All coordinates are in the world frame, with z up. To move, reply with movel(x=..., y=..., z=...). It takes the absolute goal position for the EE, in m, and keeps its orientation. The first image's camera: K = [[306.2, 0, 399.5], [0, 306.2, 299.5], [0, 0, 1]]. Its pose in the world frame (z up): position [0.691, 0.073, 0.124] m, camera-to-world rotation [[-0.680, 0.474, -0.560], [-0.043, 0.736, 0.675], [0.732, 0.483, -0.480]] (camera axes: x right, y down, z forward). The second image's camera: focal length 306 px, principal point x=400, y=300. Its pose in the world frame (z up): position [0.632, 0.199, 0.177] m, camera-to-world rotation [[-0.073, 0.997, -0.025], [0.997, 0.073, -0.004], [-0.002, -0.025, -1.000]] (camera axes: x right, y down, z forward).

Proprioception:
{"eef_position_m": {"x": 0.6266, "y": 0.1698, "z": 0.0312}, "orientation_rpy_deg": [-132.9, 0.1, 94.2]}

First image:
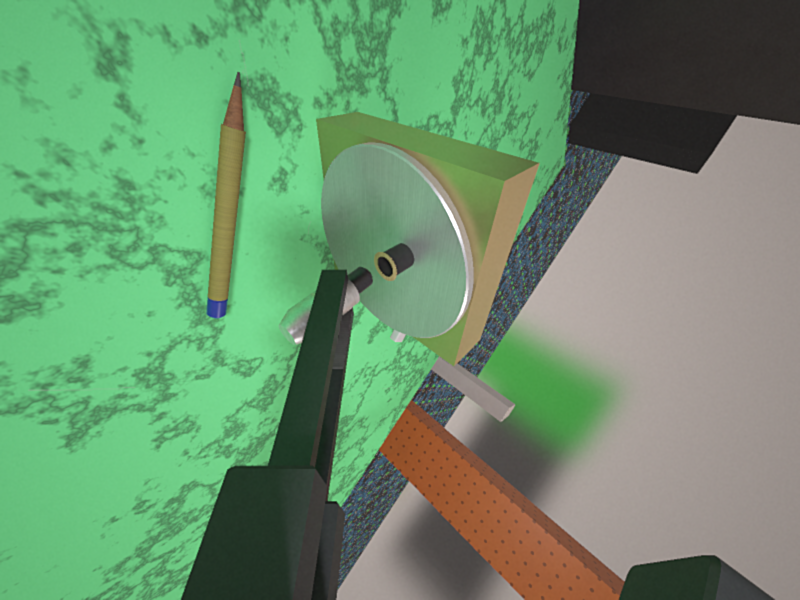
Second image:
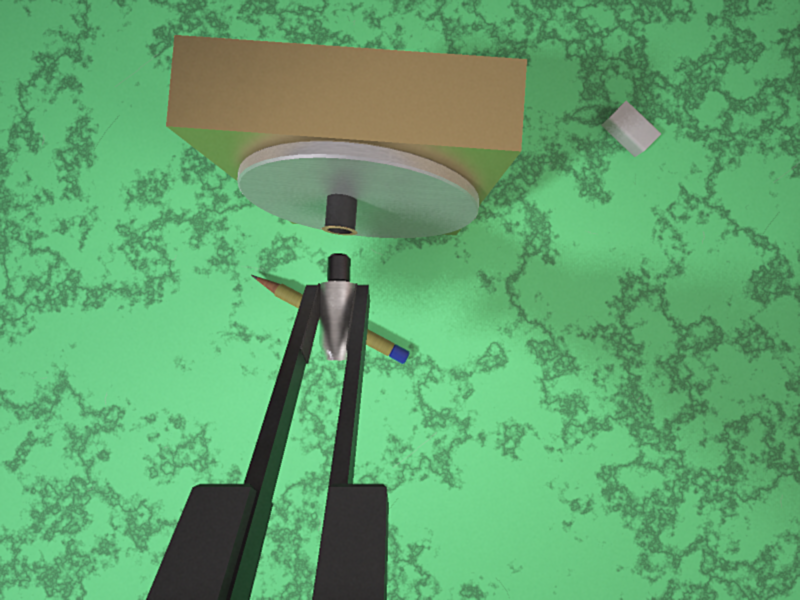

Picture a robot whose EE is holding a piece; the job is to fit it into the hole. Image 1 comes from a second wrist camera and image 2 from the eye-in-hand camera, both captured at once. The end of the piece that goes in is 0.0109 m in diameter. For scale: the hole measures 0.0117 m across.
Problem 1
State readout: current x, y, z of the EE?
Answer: {"x": 0.6266, "y": 0.1698, "z": 0.0312}
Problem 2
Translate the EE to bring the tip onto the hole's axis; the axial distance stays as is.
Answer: movel(x=0.6266, y=0.1696, z=0.0331)
